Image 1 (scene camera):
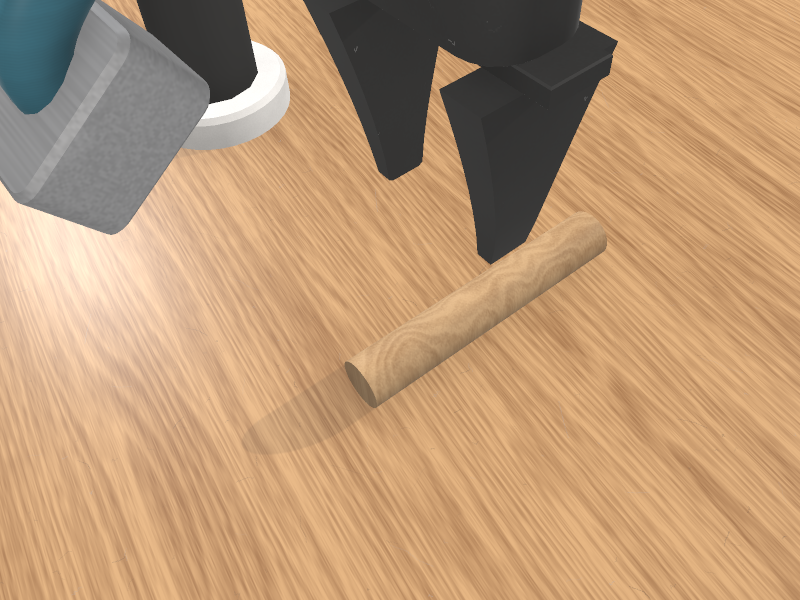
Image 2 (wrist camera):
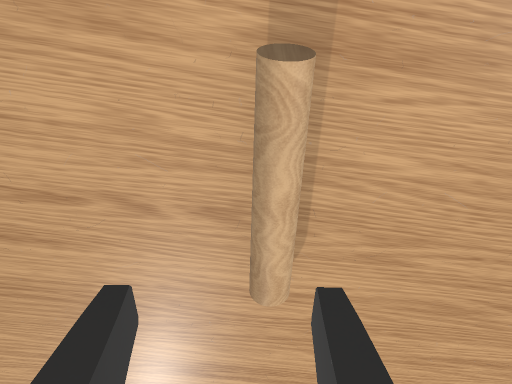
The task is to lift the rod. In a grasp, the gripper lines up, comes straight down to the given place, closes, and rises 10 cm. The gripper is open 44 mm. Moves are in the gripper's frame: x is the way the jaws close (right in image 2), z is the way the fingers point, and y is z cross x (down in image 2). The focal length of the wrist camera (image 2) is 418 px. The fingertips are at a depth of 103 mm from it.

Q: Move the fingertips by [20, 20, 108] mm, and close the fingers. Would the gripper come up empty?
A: No

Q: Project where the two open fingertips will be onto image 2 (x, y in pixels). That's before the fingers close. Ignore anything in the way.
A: [234, 153] and [325, 154]

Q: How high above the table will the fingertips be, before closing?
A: 3 mm

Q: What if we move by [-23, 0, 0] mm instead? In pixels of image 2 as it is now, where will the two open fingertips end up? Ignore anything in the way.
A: [42, 301] and [222, 303]

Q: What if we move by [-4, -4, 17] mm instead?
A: [131, 243] and [292, 245]
